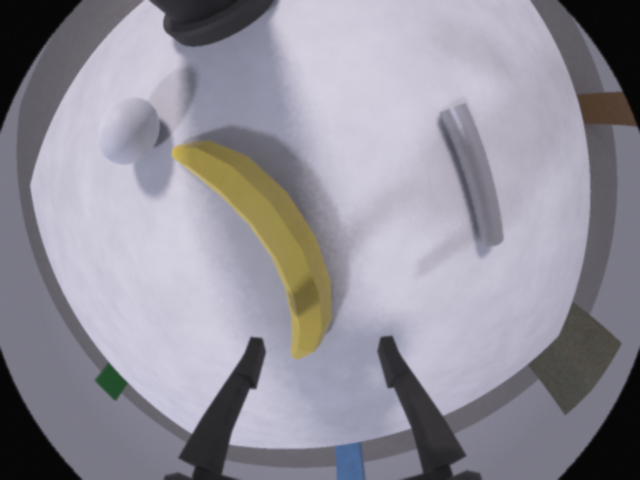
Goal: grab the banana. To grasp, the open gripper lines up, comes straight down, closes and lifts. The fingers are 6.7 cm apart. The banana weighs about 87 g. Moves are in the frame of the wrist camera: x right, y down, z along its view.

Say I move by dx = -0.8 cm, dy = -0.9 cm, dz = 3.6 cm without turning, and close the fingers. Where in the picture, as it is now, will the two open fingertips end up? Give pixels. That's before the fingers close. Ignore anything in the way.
(265, 311) and (355, 311)

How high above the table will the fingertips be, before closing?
0.6 cm

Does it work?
Yes

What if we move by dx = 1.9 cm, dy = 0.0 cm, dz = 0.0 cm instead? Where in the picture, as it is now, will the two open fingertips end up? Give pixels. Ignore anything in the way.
(297, 347) and (408, 340)

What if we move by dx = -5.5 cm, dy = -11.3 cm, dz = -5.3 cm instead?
(128, 128) and (260, 89)

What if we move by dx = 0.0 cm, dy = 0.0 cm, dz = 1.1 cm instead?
(268, 337) and (373, 336)

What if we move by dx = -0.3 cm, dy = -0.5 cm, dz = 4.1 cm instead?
(273, 314) and (361, 314)
